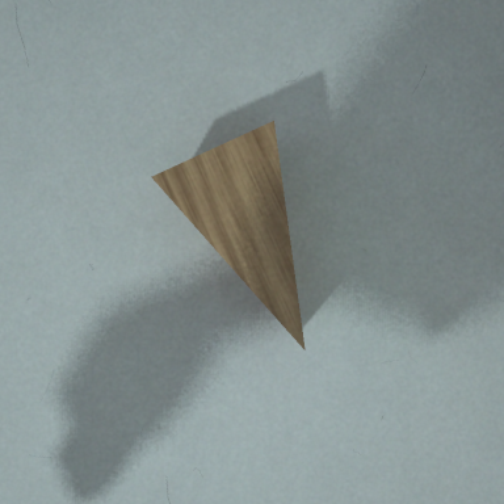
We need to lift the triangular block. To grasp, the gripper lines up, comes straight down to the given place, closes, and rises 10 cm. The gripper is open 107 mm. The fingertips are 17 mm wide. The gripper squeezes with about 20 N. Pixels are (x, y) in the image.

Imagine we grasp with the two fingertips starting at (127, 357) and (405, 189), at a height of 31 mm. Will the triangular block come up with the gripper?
Yes
